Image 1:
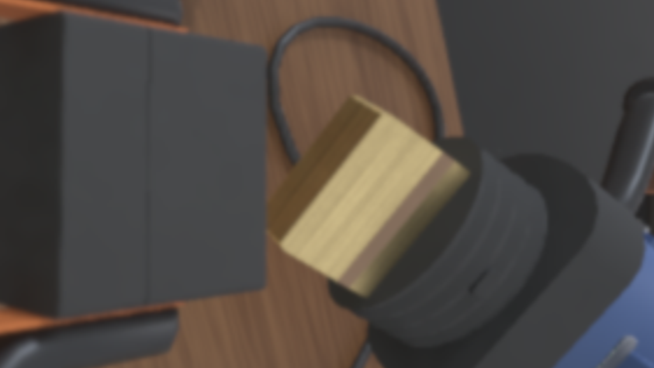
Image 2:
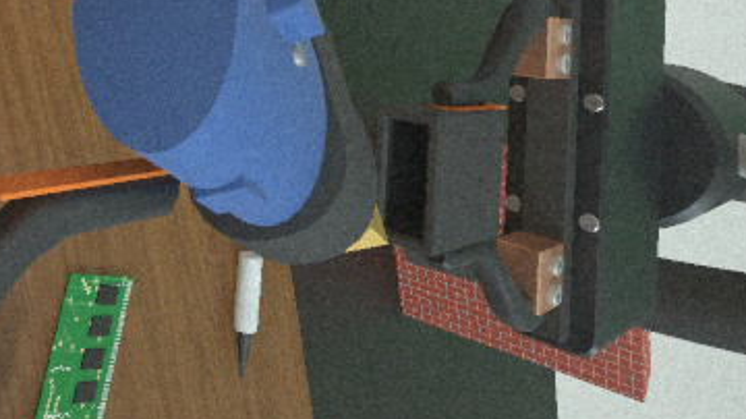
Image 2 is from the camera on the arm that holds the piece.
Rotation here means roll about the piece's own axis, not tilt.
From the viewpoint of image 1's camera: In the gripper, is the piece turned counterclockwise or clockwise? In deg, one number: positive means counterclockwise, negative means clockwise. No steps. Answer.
-26

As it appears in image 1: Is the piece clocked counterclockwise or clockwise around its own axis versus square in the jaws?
Clockwise

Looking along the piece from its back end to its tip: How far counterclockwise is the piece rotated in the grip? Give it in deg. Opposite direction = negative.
26

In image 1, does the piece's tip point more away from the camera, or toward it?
Toward

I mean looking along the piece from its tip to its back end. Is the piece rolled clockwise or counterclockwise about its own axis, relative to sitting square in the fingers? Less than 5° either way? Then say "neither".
Clockwise
